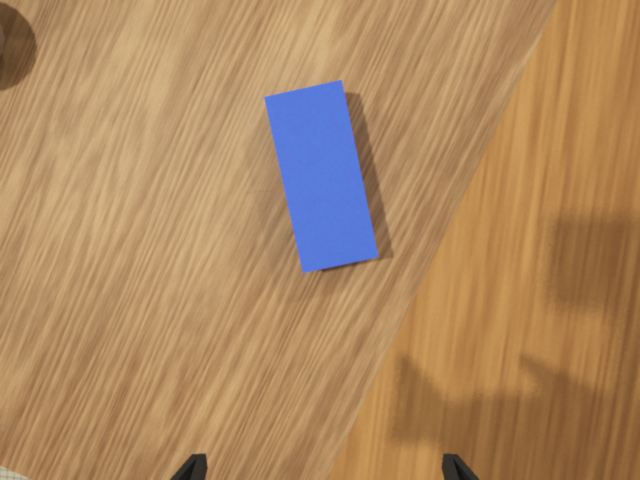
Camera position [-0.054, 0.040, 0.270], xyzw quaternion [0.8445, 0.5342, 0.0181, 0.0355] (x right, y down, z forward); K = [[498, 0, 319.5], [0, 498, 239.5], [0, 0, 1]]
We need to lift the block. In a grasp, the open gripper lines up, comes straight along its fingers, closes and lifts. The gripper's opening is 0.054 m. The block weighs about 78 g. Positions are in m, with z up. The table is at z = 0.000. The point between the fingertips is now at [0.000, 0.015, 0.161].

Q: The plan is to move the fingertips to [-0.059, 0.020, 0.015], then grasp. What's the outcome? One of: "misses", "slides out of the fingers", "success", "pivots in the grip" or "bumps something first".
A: bumps something first

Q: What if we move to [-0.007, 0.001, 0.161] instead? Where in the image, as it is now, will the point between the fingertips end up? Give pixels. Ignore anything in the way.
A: [258, 459]

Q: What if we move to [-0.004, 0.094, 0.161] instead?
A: [636, 297]

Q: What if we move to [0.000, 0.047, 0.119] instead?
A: [419, 347]
